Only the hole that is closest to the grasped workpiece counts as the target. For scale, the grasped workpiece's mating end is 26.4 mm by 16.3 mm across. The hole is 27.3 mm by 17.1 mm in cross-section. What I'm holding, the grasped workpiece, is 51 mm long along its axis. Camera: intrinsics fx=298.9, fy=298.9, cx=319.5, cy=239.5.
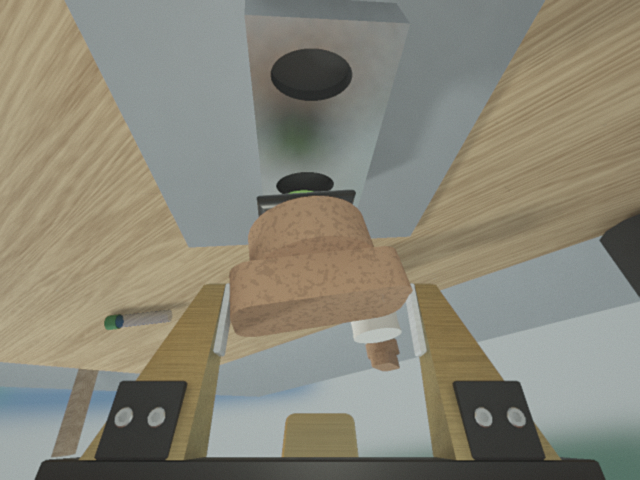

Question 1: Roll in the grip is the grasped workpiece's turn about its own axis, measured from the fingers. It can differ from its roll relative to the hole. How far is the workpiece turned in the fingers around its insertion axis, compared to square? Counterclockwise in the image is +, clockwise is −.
-5.5°
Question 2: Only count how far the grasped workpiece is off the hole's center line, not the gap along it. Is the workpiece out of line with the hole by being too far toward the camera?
Yes
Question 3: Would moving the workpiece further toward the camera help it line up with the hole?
No
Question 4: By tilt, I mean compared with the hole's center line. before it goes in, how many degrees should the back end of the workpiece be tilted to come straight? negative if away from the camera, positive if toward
-1.7°
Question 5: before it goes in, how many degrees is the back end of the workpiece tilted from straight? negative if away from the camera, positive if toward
+1.7°
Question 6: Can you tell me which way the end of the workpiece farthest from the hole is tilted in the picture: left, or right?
Right
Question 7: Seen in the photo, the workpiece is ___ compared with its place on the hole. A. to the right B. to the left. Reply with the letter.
B
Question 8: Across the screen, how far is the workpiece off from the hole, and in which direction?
3 mm to the left
